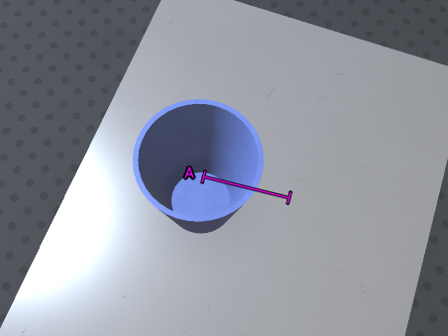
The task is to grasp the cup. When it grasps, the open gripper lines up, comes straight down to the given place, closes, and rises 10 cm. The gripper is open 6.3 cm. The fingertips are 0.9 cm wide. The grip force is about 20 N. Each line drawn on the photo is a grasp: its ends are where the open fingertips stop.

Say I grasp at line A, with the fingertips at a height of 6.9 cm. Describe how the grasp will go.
It's held firmly, and lifts cleanly.
